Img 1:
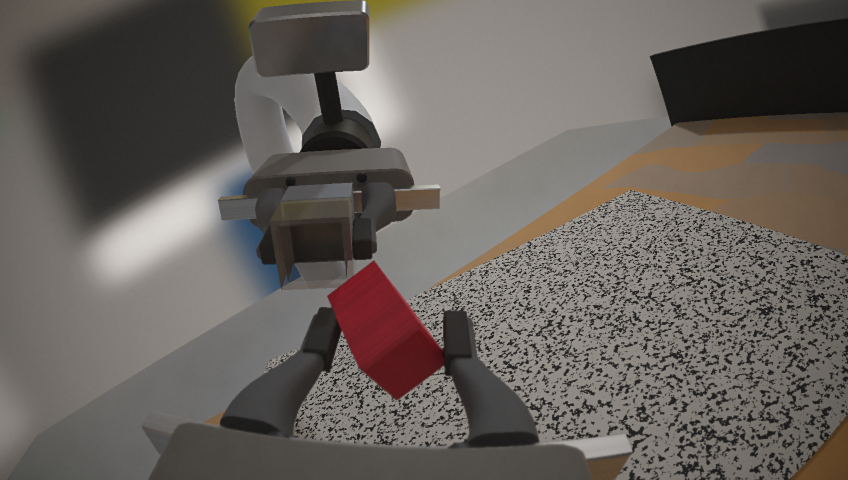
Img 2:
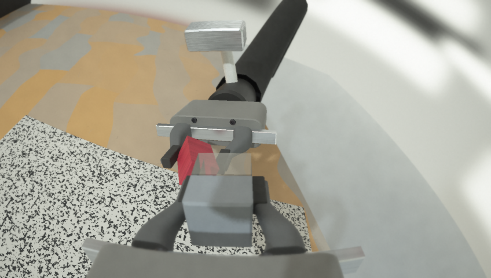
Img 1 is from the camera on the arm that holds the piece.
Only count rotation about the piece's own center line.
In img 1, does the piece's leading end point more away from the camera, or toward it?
Away

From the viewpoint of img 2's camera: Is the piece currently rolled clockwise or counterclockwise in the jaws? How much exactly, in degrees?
30° clockwise
